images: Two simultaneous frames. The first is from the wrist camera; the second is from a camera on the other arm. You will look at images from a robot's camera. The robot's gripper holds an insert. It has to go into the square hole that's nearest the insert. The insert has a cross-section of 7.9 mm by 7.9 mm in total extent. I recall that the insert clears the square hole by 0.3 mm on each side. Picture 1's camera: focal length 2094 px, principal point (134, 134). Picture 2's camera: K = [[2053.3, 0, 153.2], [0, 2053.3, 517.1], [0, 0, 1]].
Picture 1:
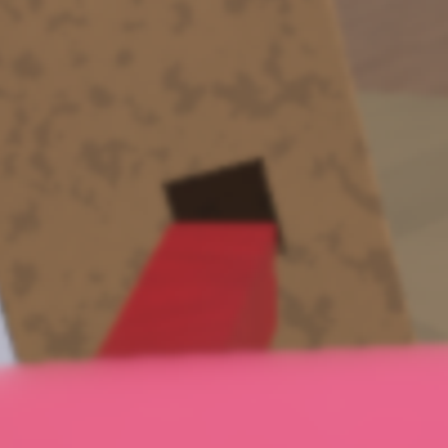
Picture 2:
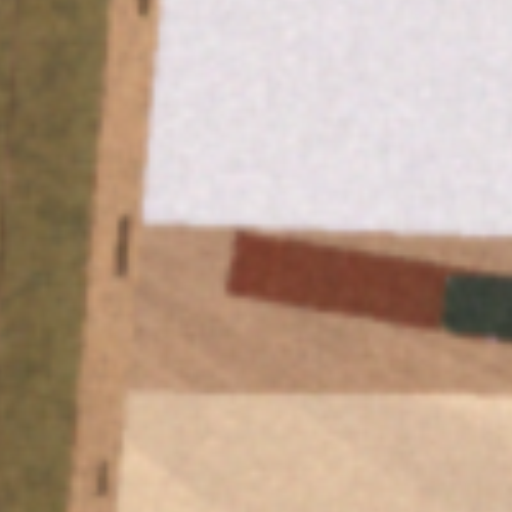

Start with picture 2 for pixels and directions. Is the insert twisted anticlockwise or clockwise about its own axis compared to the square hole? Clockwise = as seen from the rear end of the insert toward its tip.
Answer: clockwise

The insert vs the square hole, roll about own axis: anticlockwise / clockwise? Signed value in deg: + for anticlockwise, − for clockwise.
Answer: -12

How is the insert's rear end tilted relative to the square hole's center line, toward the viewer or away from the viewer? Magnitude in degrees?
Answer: 13 degrees toward

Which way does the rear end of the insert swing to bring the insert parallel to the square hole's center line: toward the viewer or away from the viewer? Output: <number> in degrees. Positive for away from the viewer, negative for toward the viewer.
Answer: 13

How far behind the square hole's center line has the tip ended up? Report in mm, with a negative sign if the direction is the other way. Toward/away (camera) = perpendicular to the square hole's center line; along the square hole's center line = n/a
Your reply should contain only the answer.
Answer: -1

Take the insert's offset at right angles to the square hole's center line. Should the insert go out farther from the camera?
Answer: Yes
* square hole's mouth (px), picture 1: (224, 218)
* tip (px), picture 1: (224, 273)
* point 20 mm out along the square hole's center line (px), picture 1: (242, 287)
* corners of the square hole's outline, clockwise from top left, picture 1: (160, 182), (262, 155), (288, 254), (187, 280)
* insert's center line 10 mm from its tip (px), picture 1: (203, 320)
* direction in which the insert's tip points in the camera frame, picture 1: [0.19, -0.27, 0.94]
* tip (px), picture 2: (240, 264)
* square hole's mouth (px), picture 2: (122, 249)
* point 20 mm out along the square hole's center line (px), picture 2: (279, 268)
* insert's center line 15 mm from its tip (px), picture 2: (354, 284)
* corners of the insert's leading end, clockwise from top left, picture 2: (235, 229), (256, 236), (244, 298), (223, 293)
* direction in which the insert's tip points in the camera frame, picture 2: [-0.91, -0.20, 0.36]
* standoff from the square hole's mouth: 15 mm
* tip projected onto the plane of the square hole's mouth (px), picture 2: (120, 250)
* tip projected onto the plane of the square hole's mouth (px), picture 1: (212, 221)

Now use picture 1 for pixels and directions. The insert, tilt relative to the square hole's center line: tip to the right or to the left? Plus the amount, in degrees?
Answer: 13 degrees right

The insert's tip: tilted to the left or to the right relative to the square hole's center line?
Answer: right
